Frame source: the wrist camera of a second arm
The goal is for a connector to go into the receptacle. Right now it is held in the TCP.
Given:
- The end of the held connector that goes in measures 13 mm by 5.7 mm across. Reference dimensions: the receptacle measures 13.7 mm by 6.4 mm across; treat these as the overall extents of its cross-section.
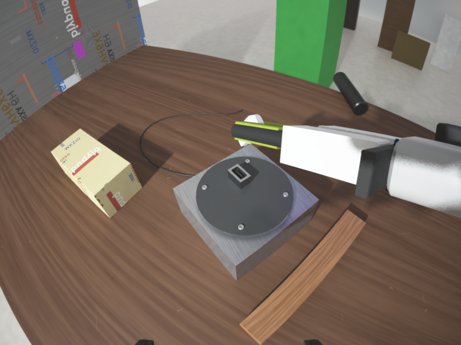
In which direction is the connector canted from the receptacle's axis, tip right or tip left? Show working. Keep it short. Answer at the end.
Tip at x=240, y=139
20 mm back along its center line: x=254, y=126
If it were straight, that would be at x=240, y=120
The difference has a component of 14.2 px right
At about 1.29 px/mm, that's 14.2 / 1.29 = 11.0 mm
Its back end leans asin(11.0 / 20) = 33° that way, so its tip points left
Answer: left
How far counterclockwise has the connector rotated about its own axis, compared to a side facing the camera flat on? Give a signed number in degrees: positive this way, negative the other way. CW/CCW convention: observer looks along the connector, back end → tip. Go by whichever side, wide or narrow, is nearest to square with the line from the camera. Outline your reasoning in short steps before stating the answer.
Across its tip, its midline runs from x=237, y=132 to x=243, y=146
Square to the camera, that would run from x=235, y=133 to x=245, y=145
So it's rolled about 29° clockwise
Answer: -29
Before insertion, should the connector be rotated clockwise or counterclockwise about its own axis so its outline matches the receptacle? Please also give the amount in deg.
9° counterclockwise
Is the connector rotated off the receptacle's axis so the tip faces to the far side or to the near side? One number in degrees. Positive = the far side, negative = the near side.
11
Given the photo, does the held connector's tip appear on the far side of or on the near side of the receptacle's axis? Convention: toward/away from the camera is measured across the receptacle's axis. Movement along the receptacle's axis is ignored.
near side
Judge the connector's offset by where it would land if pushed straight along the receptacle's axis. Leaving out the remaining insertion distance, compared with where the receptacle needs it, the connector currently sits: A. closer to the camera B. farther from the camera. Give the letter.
A
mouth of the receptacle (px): x=239, y=172
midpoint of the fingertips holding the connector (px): x=249, y=129
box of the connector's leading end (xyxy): [234, 132, 246, 146]
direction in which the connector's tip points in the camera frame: [-0.51, 0.44, 0.74]
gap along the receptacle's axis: 45.3 mm
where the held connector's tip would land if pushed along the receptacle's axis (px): x=241, y=174
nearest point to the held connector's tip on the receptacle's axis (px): x=237, y=137
